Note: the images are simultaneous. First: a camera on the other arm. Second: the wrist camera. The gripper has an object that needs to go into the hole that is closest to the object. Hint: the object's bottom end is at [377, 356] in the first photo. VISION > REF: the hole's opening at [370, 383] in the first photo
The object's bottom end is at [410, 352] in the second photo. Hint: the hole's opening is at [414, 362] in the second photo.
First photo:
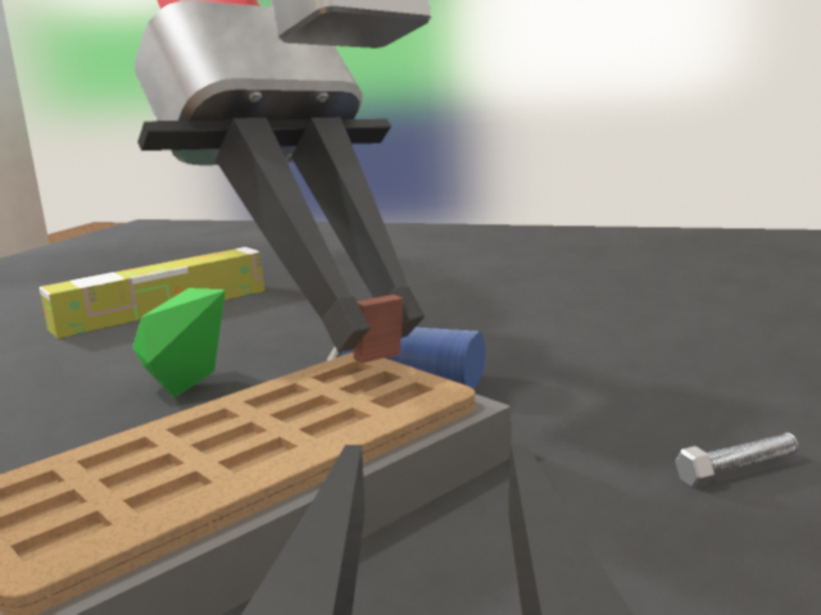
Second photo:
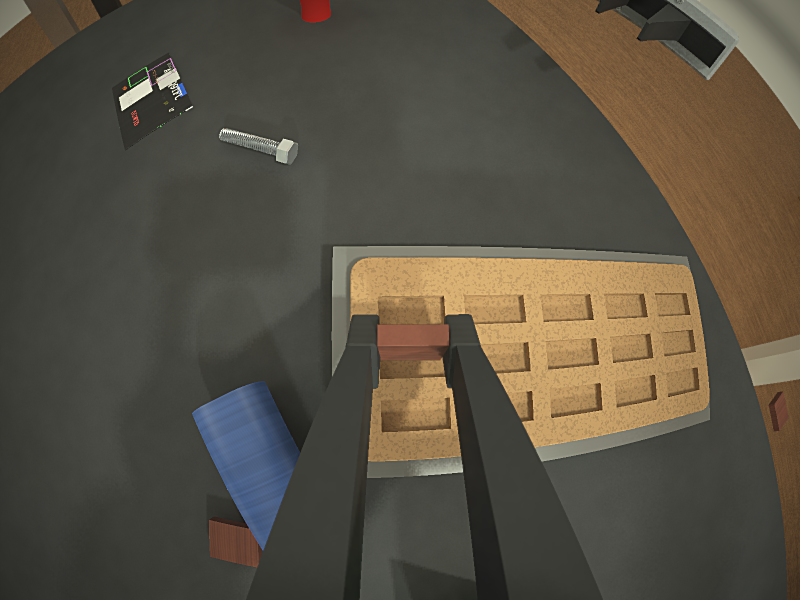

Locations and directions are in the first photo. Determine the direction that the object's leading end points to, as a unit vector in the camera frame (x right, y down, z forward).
[-0.05, 0.95, 0.29]

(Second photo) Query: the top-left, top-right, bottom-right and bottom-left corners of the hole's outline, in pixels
[379, 347], [447, 345], [448, 376], [380, 379]

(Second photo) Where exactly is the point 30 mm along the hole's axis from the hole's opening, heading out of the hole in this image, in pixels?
[426, 352]

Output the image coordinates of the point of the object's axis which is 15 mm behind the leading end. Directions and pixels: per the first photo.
[378, 321]

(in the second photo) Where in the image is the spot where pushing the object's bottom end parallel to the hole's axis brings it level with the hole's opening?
[407, 355]

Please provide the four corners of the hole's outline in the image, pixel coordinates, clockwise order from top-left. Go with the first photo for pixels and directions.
[337, 388], [384, 370], [403, 377], [355, 395]

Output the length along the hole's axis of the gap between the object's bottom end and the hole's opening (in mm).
11.6

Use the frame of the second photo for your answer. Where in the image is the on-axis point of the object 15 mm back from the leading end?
[412, 342]

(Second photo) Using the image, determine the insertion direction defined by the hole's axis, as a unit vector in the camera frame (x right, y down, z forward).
[-0.08, 0.26, 0.96]

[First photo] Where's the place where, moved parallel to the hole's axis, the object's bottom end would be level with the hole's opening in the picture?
[379, 382]

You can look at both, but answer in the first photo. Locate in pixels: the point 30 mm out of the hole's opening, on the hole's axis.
[365, 314]

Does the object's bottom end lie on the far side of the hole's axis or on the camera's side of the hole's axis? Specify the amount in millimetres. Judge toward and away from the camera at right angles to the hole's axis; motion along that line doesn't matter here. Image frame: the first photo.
0.5 mm to the camera's side

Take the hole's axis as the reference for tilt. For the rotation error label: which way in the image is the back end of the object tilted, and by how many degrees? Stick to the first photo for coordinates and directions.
Right, 6°

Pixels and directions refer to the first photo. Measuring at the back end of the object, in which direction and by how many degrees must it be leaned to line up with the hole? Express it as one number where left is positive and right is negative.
+6°

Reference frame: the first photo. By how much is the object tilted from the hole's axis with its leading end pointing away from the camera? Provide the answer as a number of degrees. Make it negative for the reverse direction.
1

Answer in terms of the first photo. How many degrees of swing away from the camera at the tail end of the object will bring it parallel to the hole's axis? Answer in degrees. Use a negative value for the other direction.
1

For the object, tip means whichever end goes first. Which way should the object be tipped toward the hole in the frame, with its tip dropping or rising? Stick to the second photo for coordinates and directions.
rising

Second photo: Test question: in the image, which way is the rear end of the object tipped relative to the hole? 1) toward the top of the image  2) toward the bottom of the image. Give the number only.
1
